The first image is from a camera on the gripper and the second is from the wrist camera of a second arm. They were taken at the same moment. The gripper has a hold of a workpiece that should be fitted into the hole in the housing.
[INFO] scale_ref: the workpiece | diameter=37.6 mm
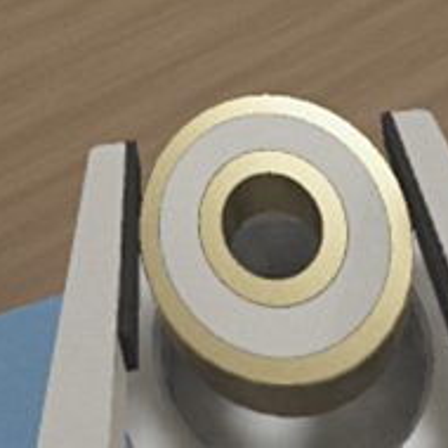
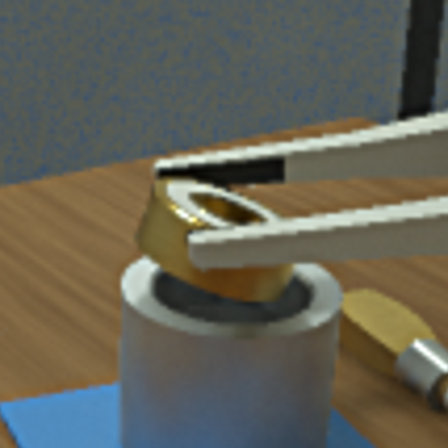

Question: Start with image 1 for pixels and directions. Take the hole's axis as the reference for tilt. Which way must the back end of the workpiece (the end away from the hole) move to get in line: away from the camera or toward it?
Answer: Away from the camera
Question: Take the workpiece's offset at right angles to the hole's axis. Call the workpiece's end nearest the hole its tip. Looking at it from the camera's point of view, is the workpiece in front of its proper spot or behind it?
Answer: behind
